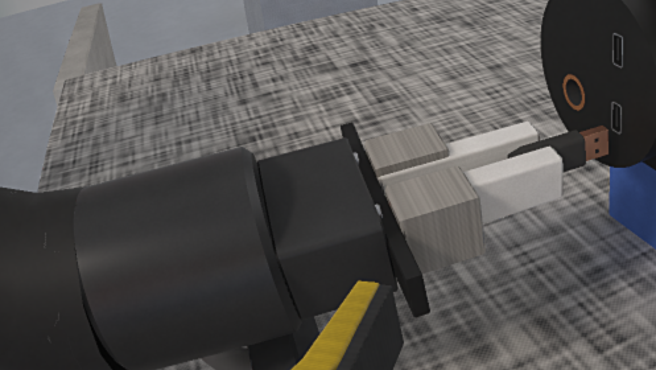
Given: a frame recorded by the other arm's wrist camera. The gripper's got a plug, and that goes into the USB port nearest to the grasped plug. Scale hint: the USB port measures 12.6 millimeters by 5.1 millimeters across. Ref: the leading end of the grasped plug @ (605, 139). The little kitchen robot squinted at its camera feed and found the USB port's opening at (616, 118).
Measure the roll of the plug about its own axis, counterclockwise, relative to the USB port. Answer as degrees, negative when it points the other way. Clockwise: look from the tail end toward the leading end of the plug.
1

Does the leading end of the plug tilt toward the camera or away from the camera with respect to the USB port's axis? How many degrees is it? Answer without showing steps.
7° toward

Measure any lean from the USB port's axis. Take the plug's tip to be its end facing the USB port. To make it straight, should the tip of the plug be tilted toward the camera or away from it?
The tip should be tilted 7° away from the camera.

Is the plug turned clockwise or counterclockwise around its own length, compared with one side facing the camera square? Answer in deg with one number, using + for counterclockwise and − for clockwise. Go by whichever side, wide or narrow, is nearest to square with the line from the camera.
-34

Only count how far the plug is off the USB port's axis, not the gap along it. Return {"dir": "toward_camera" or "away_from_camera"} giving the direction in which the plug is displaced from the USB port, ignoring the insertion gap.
{"dir": "away_from_camera"}

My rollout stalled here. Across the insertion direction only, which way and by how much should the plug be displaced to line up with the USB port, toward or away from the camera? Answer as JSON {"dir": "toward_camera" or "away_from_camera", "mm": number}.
{"dir": "toward_camera", "mm": 3.1}

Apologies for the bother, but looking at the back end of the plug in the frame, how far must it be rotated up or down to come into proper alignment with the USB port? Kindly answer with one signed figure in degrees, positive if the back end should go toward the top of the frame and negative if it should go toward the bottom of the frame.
-3°

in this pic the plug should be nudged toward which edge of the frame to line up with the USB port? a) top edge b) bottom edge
a

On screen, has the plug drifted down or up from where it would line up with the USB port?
Down
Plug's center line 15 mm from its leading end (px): (574, 149)
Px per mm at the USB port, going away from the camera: 1.3
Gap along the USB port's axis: 6.8 mm
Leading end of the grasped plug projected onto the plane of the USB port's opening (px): (618, 134)
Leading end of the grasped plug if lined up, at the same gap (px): (603, 122)
